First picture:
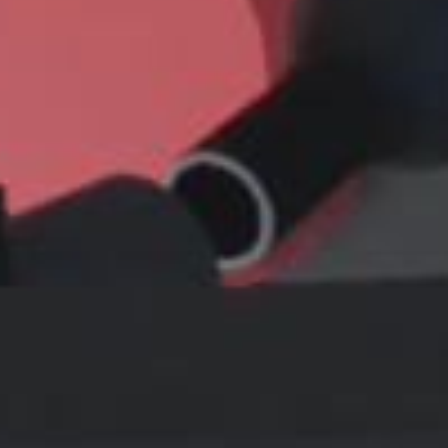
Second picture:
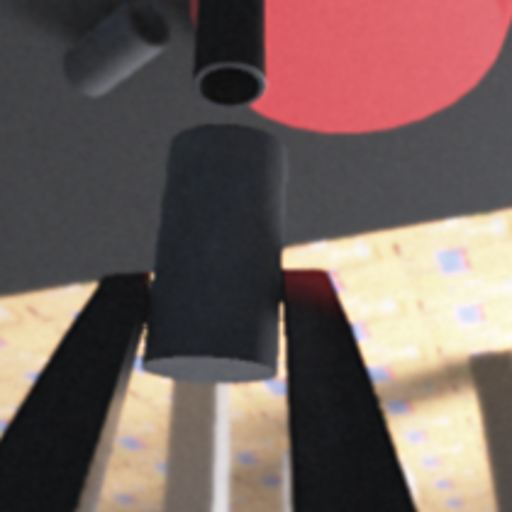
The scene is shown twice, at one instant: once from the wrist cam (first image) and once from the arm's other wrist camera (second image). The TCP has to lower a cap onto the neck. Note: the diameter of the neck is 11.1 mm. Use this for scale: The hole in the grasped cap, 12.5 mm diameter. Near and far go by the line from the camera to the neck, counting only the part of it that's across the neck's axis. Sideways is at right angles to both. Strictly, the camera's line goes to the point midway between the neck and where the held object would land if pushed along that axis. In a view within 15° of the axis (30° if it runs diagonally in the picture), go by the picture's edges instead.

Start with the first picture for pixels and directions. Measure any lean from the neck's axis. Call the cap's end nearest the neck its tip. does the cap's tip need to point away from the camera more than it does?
yes
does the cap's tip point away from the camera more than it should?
no
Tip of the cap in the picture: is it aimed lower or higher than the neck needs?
lower
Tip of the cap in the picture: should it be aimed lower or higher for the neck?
higher
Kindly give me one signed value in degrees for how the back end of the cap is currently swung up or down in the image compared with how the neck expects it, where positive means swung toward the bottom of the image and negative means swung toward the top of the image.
-10°
